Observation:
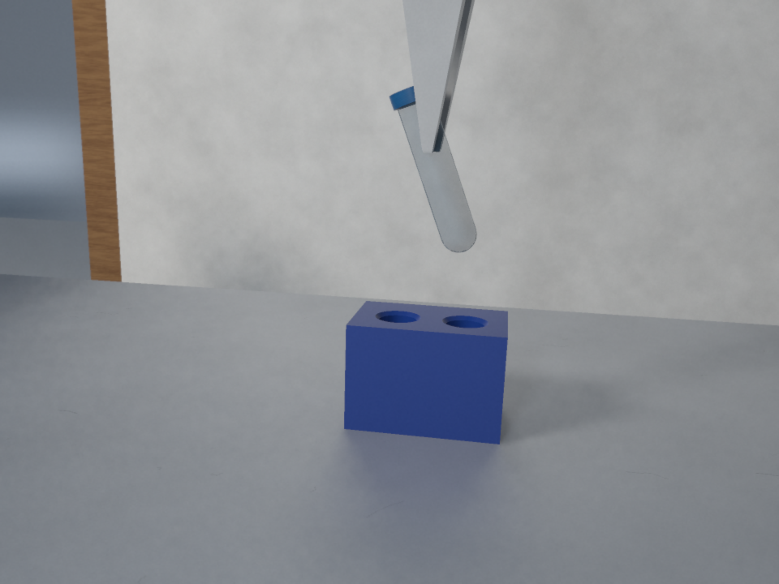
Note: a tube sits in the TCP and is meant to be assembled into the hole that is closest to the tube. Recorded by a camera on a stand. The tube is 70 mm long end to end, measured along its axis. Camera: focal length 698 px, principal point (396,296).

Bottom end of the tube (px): (464,251)
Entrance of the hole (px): (465,321)
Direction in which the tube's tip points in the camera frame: [0.33, 0.93, 0.18]
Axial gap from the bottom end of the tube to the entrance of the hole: 30 mm
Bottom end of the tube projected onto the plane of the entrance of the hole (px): (460,319)
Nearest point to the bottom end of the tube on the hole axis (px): (469,252)
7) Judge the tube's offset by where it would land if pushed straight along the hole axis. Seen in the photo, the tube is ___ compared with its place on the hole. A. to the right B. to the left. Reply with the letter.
B
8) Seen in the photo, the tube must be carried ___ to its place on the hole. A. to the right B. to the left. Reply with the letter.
A
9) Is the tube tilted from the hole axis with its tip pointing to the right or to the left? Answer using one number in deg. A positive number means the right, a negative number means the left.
21
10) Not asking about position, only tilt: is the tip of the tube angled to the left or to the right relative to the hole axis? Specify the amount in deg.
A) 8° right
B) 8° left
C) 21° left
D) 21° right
D
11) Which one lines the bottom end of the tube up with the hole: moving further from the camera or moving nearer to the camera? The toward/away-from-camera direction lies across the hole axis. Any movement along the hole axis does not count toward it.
Nearer
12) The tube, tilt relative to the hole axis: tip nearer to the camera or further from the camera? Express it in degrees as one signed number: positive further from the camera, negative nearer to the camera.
0
